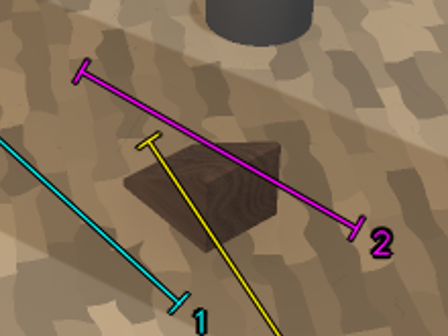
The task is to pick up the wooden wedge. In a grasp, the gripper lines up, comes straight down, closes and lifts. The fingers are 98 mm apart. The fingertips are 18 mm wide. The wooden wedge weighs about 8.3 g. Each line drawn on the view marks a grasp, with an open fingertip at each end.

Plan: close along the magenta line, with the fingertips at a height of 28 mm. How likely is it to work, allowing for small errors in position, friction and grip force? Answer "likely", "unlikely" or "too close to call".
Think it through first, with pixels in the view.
Open fingertips: [81, 71] and [356, 228]
Way in: clear.
Between the pads: nothing. They close 3 mm short of it.
Answer: unlikely
